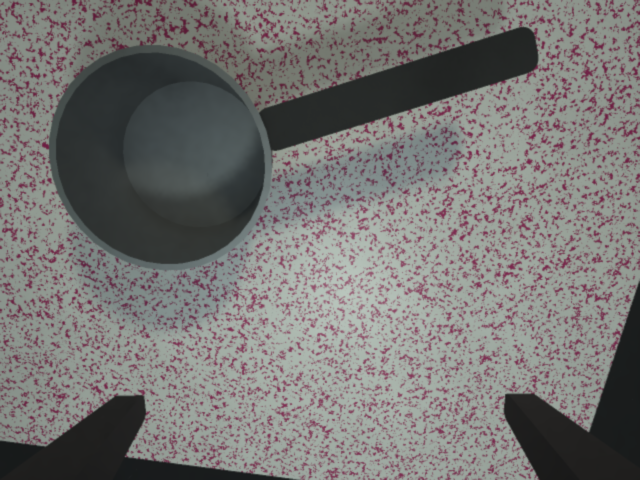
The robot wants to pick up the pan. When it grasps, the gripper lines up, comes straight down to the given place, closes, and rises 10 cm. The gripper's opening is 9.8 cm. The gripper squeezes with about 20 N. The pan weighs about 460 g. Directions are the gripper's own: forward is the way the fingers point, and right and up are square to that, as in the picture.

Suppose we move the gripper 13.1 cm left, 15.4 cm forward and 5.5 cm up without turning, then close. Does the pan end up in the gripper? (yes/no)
yes

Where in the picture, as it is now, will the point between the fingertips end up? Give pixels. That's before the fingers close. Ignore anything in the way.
(94, 162)
